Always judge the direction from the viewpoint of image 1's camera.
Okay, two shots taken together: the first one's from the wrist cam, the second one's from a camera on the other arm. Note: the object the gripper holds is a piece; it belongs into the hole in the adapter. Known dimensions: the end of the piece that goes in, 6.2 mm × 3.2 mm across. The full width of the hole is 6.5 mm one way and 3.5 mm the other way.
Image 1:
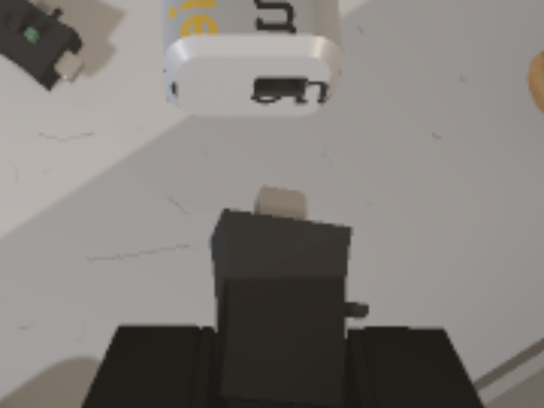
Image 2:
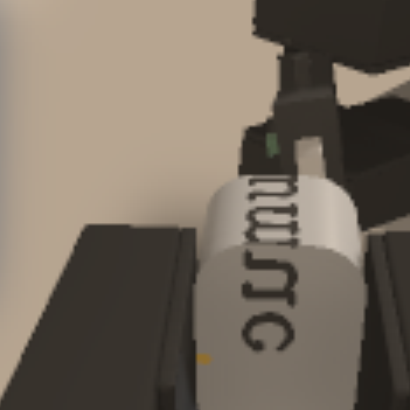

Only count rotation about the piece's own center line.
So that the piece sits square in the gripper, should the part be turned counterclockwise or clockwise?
counterclockwise
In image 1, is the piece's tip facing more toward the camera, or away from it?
away
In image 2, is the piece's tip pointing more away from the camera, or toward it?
toward
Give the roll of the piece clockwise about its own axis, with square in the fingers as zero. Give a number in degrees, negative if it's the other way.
+15
